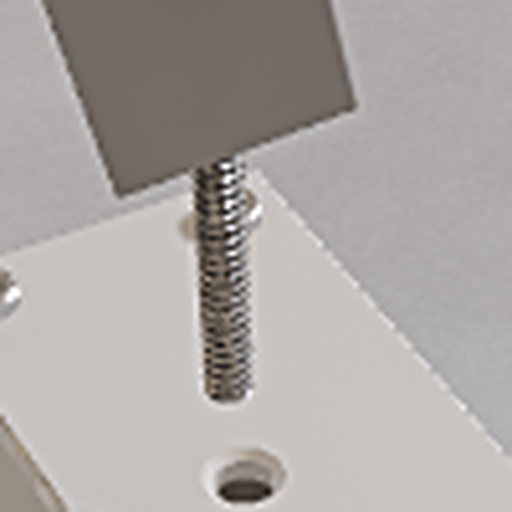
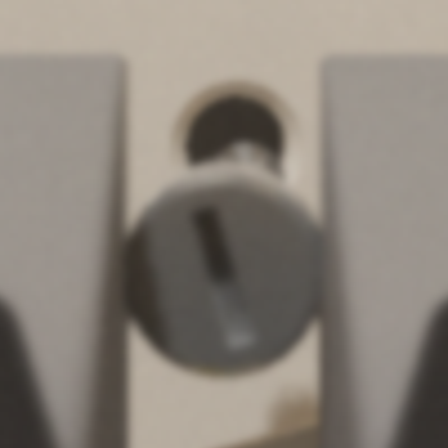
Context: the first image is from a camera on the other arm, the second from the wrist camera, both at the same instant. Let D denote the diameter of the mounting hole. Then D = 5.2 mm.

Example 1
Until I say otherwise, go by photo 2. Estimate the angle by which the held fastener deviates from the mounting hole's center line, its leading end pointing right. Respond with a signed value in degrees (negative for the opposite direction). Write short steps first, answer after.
Leading end at (246, 184)
30 mm back along its center line: (225, 267)
If it were straight, that would be at (288, 269)
The difference has a component of 63.3 px left
At about 26.5 px/mm, that's 63.3 / 26.5 = 2.4 mm
Its tail end leans asin(2.4 / 30) = 5° that way, so its leading end points right
Answer: +5
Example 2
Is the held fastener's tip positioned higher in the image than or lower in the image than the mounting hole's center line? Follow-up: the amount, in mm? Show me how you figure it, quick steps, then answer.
Leading end at (246, 184), mounting hole at (236, 148)
Gap along the axis ≈ 8.4 mm
Pushed straight in, it lands at (237, 166)
Its miss has a component of 18.5 px down in the image
Scale that way ≈ 20.08 px/mm
Offset = 18.5 / 20.08 = 0.9 mm
Answer: 0.9 mm lower
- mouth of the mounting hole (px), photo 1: (243, 475)
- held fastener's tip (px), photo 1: (229, 391)
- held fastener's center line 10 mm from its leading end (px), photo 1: (223, 272)
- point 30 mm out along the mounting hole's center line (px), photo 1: (232, 131)
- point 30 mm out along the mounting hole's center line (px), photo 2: (273, 218)
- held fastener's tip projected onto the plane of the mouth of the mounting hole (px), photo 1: (232, 477)
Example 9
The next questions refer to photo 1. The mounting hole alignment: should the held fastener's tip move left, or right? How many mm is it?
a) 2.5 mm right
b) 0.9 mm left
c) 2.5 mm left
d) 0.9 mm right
d
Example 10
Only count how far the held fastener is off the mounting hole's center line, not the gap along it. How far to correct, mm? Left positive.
-0.9 mm
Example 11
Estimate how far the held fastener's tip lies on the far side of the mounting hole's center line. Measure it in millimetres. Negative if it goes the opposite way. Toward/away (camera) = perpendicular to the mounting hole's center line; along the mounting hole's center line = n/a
-0.2
